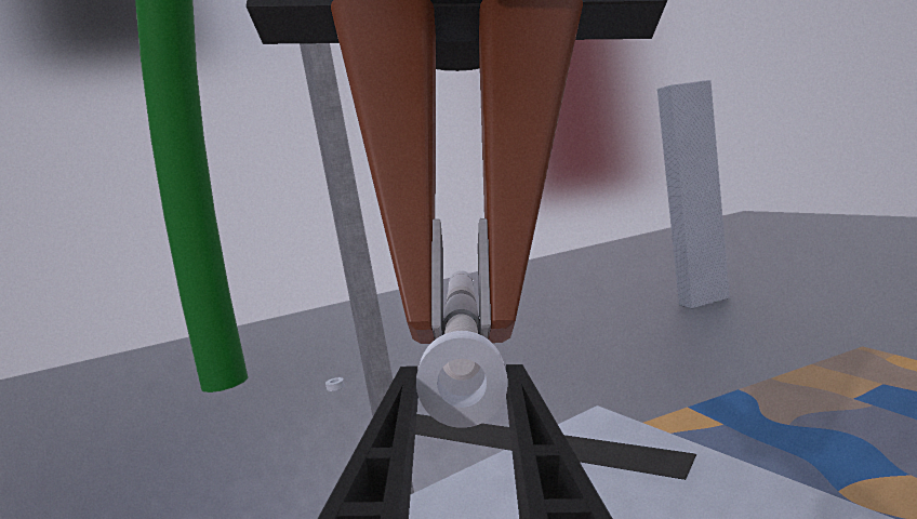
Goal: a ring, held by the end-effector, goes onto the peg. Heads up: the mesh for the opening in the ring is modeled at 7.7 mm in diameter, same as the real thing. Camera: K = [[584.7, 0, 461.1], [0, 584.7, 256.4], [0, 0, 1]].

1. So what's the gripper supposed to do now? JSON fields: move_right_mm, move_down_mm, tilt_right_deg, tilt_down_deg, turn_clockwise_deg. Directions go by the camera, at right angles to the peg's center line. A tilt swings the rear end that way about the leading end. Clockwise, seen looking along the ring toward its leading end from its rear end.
{"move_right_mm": 0.0, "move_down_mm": 0.1, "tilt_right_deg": 0, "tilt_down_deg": 0, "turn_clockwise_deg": 0}
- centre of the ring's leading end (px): [461, 372]
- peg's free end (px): [461, 362]
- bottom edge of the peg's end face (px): [461, 375]
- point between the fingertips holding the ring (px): [461, 377]
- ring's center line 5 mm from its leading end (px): [461, 381]
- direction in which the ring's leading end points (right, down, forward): [0.00, -0.07, 1.00]
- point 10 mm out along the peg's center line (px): [461, 378]
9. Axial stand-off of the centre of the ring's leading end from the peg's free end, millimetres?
Hard to tell from nearly end-on: about 4 to 15 mm. A look from the side would help.
